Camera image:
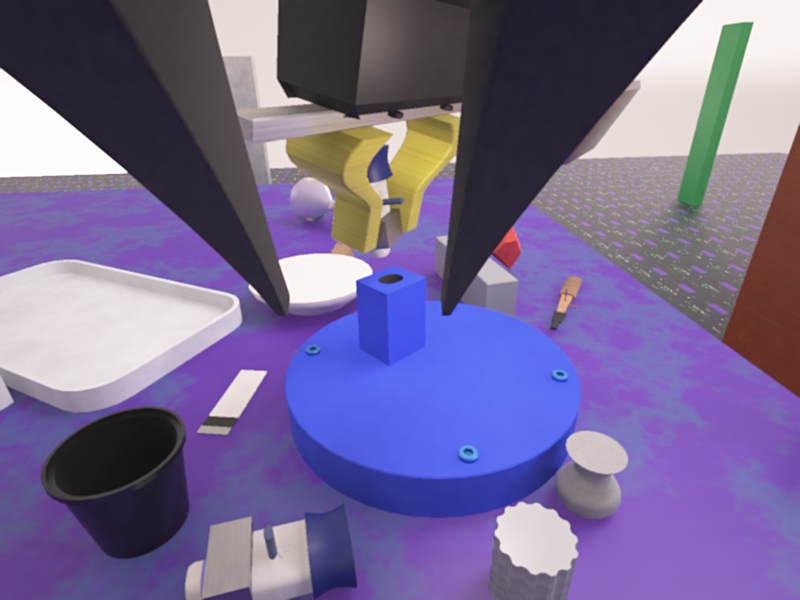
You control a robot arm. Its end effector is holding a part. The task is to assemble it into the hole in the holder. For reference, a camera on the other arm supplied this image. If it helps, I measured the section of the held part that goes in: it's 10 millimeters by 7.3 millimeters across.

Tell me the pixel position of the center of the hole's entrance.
[390, 278]

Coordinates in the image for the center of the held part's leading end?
[380, 254]

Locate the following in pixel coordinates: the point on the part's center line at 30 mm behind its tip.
[369, 181]

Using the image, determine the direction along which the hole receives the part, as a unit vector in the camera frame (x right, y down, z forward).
[0.02, 0.90, 0.45]

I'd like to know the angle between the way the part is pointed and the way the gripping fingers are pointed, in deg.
20°

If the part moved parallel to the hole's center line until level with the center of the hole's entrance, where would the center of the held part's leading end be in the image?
[381, 273]

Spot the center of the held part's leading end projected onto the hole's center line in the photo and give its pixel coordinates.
[390, 259]

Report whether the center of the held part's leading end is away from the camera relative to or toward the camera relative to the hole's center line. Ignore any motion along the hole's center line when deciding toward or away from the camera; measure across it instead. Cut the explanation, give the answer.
away

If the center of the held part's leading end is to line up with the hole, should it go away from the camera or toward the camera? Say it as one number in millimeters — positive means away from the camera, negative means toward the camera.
-6.2

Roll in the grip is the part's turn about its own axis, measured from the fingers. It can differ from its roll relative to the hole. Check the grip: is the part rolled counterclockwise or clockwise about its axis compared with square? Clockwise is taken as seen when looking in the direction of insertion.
counterclockwise

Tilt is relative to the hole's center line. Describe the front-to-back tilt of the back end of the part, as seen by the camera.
Leaning away from the camera

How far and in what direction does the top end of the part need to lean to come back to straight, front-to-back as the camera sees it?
3° toward the camera

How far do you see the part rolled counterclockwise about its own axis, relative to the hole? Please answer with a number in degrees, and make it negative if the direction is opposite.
29

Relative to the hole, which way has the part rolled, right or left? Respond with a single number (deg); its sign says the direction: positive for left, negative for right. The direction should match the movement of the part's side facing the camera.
-29

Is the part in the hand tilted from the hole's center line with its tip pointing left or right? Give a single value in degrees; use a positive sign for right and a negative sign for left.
7

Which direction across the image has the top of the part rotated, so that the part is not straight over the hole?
Left

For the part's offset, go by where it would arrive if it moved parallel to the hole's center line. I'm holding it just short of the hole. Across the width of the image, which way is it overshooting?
To the left.
